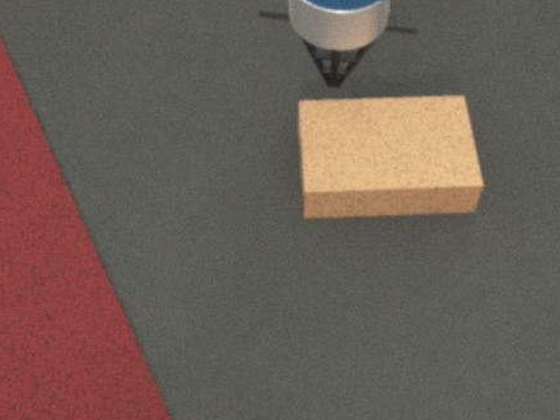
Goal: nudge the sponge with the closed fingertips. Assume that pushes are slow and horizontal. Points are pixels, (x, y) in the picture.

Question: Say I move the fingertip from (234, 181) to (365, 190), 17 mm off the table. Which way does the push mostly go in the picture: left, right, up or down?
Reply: right

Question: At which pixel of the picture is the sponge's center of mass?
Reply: (385, 155)

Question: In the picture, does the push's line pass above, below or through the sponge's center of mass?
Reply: Below it

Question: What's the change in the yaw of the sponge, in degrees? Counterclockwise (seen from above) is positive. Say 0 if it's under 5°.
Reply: 22
